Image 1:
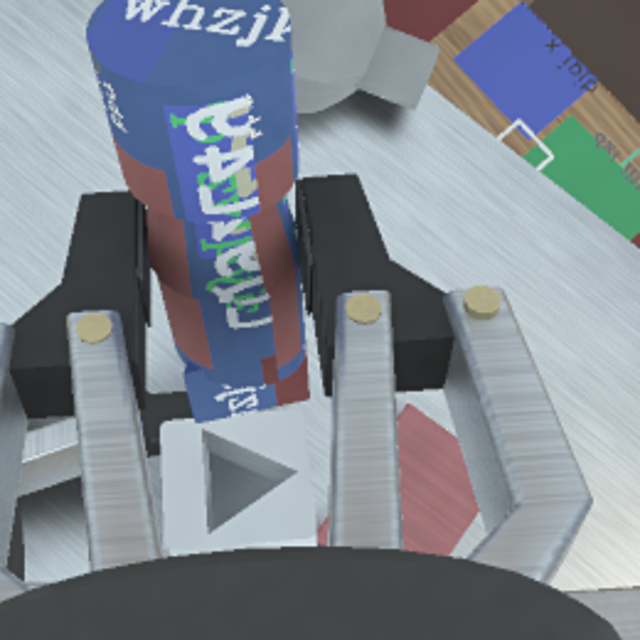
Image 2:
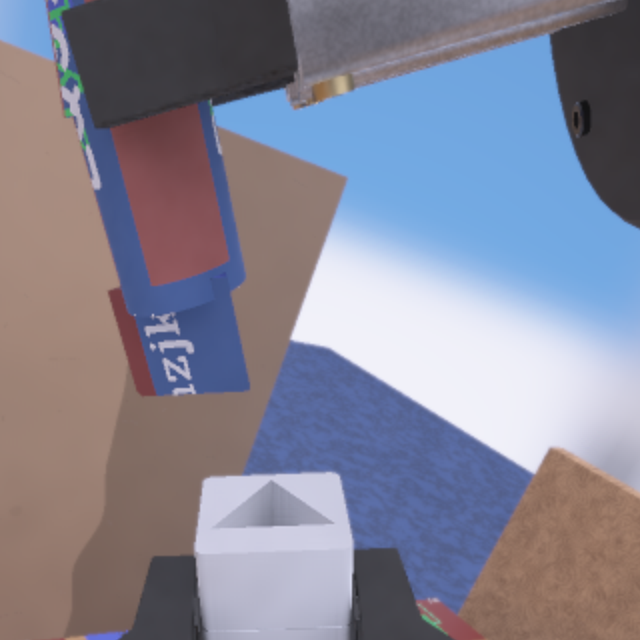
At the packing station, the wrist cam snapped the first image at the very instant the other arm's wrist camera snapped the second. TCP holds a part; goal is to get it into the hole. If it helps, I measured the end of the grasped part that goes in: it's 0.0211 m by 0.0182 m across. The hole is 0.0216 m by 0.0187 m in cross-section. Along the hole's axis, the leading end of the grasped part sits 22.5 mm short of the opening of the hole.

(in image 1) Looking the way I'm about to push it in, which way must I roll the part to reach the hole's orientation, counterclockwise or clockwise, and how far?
Counterclockwise, 23°.

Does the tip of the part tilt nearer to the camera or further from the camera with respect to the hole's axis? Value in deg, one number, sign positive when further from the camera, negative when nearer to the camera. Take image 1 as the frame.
-9

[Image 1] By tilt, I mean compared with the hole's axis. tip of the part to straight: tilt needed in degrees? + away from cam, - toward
+9°

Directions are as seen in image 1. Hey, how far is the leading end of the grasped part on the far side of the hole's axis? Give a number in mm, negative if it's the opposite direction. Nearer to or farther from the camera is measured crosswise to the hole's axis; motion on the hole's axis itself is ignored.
9.4

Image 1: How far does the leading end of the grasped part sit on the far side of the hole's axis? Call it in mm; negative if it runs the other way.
9.4
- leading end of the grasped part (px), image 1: [246, 385]
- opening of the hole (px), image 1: [235, 477]
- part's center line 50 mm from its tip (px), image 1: [216, 205]
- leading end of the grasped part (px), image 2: [208, 380]
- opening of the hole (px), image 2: [272, 509]
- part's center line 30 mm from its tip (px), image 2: [162, 185]
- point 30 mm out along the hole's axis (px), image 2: [266, 340]
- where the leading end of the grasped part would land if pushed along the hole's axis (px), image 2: [217, 500]
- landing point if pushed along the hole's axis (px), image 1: [253, 427]

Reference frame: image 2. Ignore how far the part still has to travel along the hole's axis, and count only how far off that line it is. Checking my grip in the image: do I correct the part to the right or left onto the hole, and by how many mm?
Right, 9.8 mm

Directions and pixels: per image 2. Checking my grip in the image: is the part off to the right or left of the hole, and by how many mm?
Left, 9.8 mm
